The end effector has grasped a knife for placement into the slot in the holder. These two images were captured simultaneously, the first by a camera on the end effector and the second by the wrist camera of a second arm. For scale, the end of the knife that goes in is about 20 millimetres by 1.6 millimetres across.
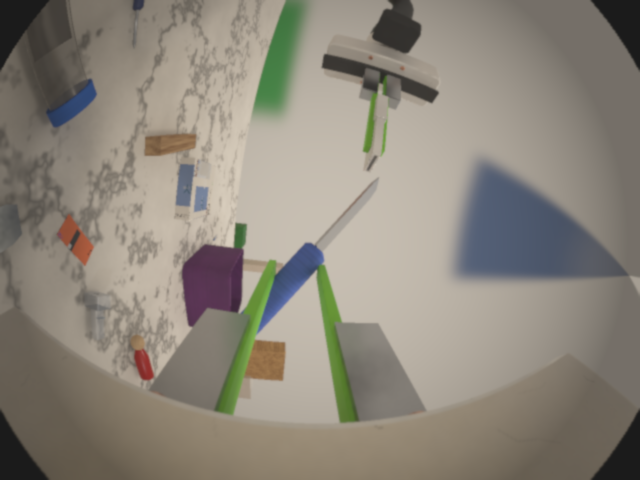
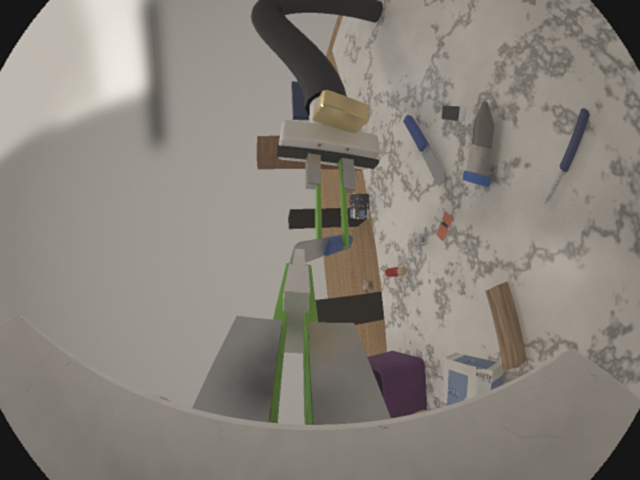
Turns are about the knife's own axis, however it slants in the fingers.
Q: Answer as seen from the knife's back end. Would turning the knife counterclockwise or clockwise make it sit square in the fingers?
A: clockwise

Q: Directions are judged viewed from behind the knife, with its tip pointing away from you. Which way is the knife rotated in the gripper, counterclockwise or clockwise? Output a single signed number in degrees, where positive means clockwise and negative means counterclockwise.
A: -15

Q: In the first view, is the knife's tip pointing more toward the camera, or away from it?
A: away

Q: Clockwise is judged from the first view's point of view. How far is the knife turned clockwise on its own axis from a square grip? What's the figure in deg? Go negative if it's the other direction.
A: -15

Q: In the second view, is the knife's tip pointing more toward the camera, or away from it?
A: toward
